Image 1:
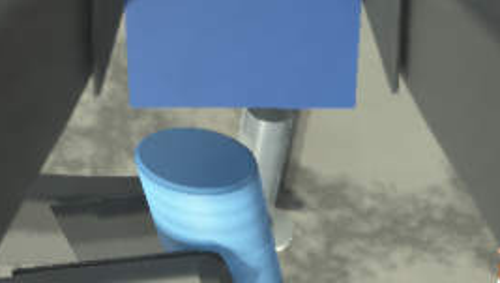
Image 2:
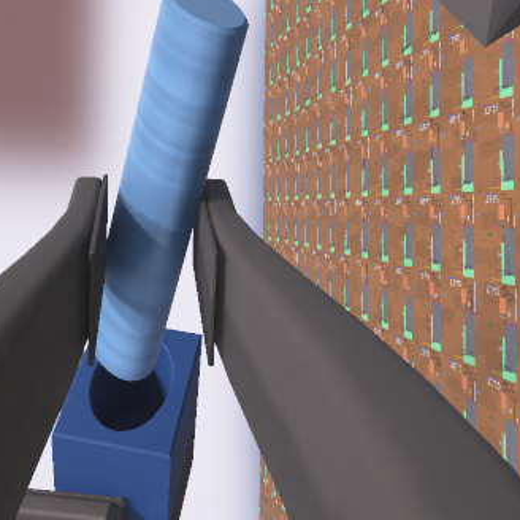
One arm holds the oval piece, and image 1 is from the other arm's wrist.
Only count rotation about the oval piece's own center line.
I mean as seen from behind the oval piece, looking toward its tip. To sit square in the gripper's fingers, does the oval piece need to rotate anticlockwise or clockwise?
clockwise
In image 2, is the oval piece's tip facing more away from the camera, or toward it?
away
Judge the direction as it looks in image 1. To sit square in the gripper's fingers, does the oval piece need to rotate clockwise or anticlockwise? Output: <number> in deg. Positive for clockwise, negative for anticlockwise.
-10.7
